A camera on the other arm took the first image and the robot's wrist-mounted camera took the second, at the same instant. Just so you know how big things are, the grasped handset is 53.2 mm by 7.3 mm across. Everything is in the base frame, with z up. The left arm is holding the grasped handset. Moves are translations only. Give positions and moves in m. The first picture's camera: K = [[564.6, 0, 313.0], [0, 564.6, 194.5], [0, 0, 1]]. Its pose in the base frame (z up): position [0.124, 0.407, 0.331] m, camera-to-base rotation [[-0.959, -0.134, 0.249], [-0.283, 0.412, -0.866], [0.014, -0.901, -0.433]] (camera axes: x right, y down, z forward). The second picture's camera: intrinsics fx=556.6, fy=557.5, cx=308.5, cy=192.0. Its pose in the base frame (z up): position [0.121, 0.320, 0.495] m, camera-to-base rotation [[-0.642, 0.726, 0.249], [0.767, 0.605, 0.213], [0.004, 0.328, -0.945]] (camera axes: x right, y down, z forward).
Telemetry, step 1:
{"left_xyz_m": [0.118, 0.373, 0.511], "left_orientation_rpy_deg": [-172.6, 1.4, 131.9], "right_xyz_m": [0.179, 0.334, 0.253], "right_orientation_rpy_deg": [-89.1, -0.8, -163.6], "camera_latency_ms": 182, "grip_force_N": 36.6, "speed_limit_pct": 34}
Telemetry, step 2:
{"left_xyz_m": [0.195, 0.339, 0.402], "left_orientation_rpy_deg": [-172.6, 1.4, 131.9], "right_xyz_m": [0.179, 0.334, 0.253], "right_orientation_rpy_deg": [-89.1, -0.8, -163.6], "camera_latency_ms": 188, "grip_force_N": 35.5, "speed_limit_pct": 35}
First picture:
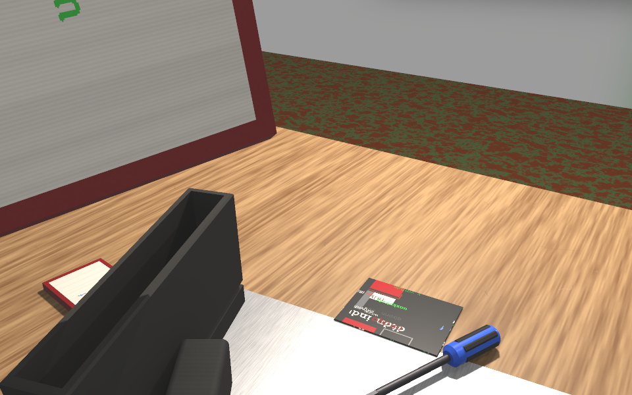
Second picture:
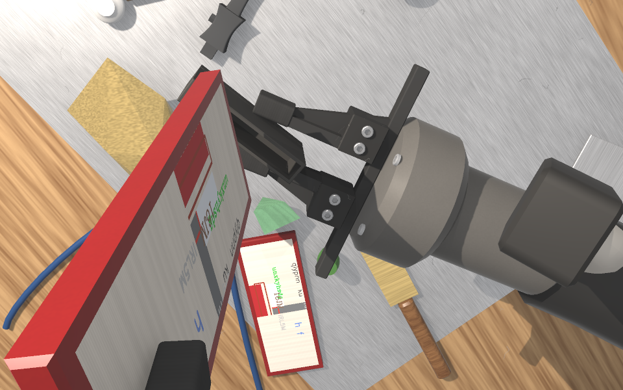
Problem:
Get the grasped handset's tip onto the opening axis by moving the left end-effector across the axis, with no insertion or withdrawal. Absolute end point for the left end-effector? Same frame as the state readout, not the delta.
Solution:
[0.193, 0.344, 0.402]
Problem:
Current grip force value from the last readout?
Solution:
35.5 N
